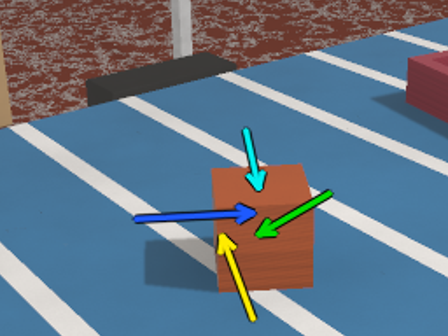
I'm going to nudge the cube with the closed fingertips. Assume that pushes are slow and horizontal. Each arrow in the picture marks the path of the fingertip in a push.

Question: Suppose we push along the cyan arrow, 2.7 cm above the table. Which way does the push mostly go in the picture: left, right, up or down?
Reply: down

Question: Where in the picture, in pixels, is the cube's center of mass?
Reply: (261, 226)

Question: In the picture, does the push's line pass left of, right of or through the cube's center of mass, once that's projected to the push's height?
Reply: Through it

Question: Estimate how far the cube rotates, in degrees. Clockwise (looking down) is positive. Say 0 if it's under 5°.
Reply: 0
